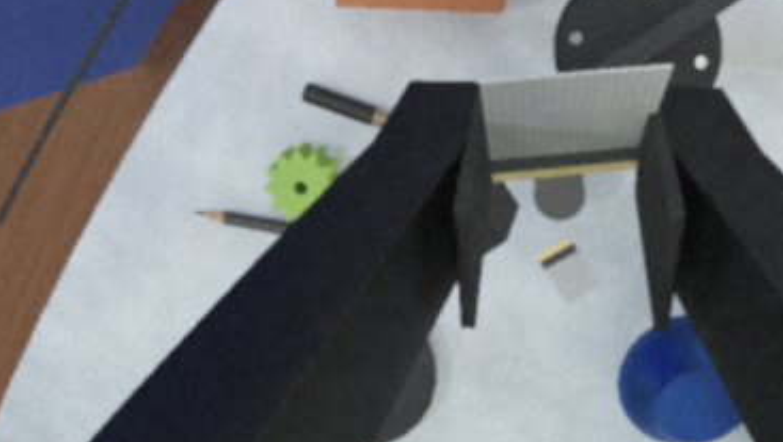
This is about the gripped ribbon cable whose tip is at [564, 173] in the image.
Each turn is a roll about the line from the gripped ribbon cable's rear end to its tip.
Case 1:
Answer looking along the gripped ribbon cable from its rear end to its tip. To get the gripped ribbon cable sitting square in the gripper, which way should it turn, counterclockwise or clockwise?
clockwise
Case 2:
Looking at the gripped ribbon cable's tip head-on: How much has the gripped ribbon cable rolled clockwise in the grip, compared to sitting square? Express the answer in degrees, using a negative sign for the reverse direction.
7
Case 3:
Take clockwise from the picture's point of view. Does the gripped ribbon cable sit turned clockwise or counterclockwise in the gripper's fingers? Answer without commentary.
counterclockwise
